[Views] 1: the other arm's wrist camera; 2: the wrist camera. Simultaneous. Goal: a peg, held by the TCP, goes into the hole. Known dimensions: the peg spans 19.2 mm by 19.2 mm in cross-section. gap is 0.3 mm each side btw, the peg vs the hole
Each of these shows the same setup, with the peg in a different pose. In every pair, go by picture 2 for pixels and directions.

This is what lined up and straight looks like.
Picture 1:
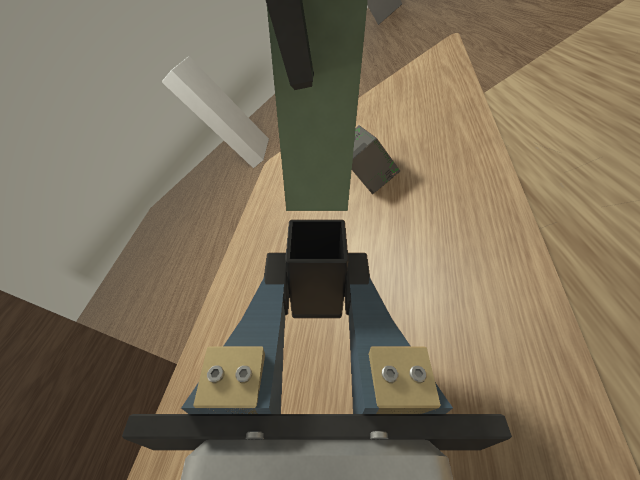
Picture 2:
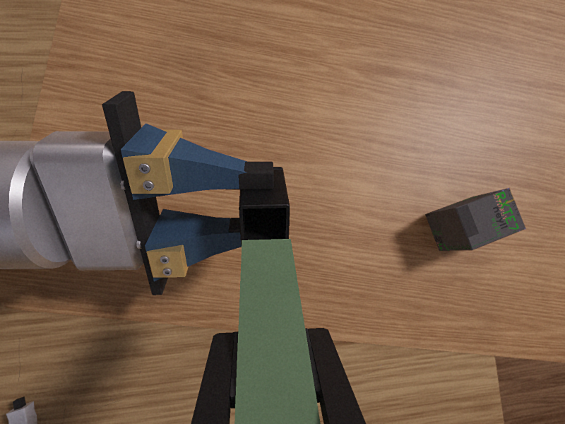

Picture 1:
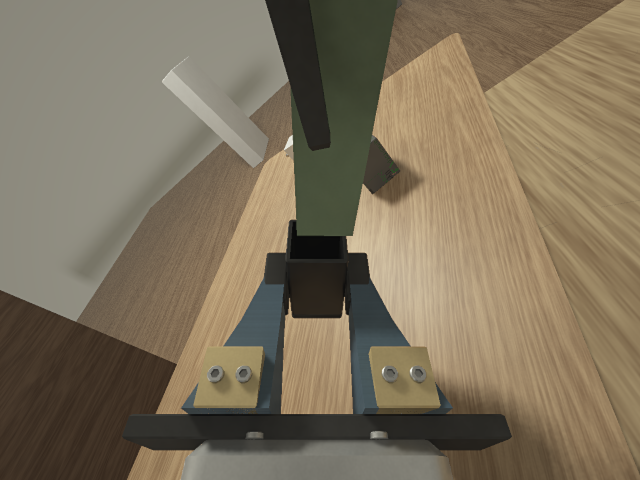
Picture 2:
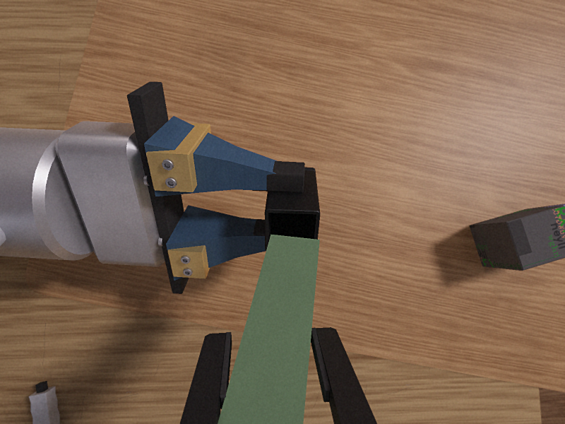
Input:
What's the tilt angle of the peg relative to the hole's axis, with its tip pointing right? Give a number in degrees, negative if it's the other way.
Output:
7
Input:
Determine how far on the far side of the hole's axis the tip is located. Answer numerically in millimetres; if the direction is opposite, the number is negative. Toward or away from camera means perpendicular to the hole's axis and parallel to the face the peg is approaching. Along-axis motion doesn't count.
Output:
2.8
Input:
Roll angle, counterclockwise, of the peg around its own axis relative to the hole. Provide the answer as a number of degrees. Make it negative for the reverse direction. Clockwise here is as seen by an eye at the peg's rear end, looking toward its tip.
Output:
0
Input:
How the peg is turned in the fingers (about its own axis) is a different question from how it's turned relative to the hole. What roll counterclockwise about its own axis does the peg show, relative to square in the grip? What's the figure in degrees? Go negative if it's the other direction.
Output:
0
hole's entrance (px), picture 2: (291, 232)

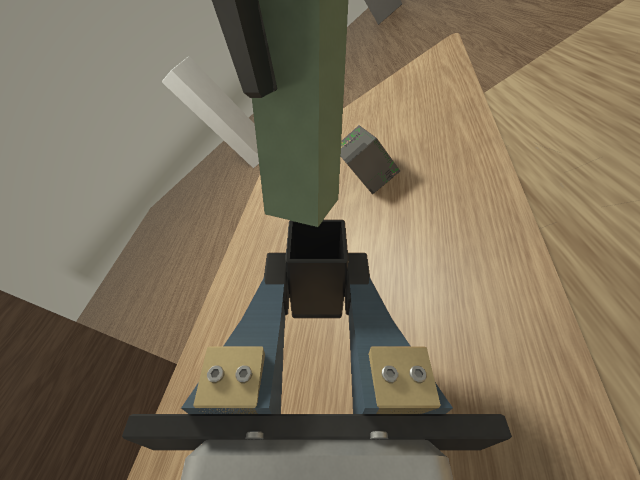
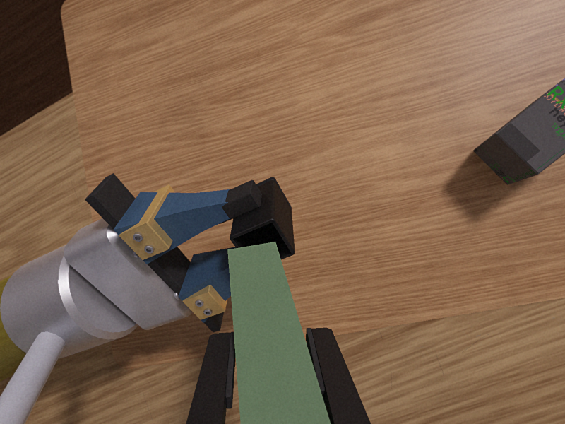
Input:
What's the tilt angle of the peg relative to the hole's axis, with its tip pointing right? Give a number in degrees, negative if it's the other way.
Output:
-9
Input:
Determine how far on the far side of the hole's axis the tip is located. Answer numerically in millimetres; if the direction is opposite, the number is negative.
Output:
-3.8
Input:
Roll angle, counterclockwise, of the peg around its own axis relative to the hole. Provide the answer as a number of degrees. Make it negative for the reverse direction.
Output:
-23
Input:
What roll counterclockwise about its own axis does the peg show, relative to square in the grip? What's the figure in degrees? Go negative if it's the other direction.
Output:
5
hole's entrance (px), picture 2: (262, 246)

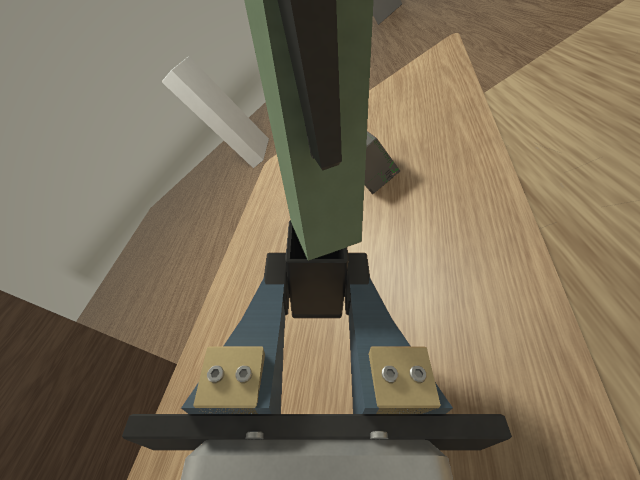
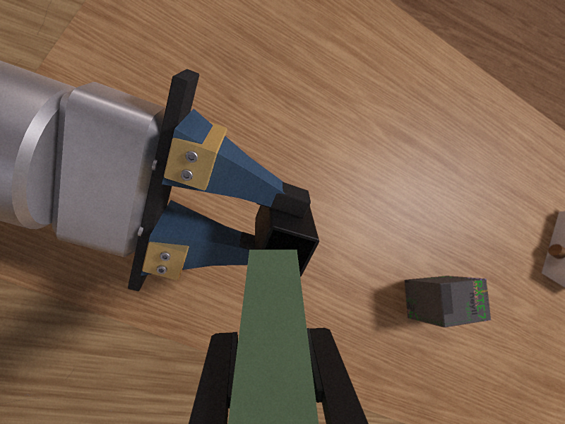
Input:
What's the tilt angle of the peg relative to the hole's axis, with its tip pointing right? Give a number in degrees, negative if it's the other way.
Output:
2
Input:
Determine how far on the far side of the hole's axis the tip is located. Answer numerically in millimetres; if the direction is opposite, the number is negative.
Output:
0.1
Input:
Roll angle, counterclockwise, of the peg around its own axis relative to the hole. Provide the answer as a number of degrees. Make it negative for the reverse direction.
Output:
20
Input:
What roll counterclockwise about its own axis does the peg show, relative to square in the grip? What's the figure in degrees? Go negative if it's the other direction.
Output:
0
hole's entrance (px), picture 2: (286, 253)
